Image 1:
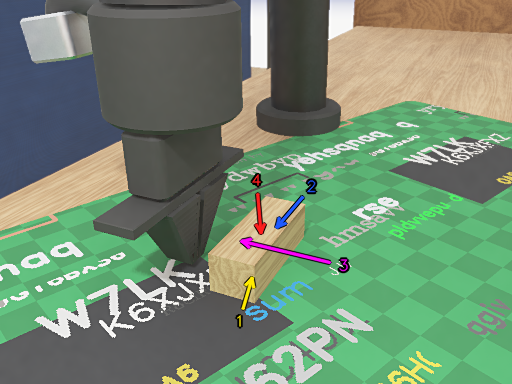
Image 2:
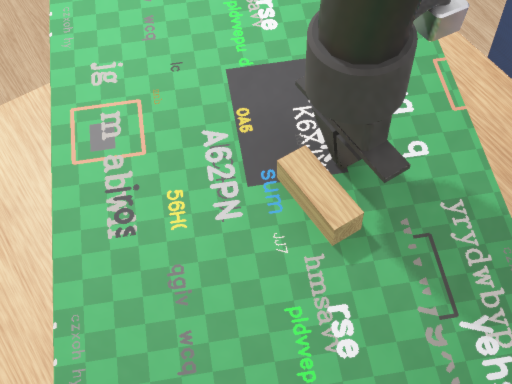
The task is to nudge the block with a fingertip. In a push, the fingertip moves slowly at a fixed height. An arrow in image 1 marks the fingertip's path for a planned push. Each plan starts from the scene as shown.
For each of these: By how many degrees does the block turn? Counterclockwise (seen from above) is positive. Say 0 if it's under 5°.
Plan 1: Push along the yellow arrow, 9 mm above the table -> 0
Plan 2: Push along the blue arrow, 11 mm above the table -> 0
